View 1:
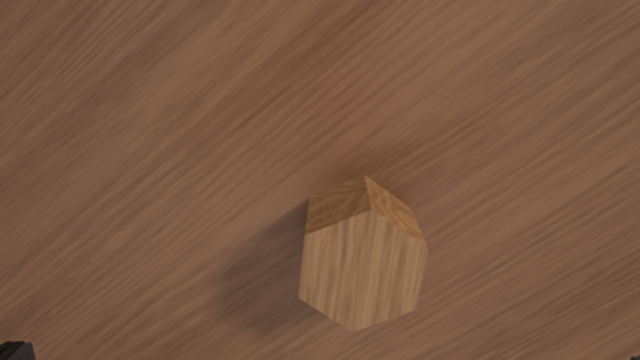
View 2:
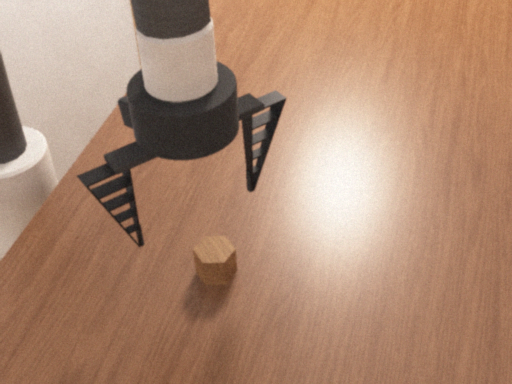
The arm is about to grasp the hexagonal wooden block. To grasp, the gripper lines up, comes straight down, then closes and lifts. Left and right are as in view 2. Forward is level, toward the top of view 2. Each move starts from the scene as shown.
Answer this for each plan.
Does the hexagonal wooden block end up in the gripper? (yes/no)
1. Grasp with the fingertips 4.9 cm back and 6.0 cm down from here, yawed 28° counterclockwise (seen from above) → no
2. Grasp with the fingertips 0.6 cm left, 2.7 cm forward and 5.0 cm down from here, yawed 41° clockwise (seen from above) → no
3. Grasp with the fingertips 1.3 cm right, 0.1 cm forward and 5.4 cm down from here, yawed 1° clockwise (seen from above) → yes
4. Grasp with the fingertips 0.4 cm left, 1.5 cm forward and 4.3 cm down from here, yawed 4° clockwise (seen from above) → no
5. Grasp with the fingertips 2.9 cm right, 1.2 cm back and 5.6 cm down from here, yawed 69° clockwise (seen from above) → yes
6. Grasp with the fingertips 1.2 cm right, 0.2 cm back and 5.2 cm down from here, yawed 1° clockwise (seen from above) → yes
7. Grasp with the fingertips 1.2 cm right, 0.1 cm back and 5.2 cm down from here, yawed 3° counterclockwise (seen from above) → yes
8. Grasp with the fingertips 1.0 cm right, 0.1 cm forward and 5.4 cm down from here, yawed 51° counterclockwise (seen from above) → yes
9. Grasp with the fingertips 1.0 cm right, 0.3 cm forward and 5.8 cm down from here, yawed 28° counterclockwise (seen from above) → yes
